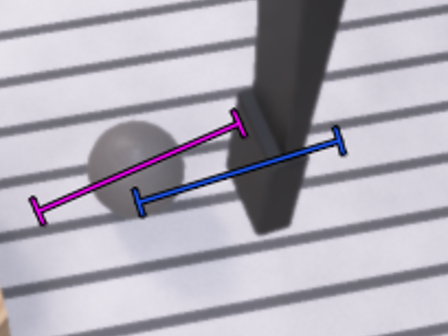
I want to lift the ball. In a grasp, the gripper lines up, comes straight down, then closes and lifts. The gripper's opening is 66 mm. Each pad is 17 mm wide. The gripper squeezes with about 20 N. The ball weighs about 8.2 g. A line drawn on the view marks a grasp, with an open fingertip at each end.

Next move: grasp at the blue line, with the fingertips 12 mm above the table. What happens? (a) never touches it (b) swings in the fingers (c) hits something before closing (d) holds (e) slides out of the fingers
c
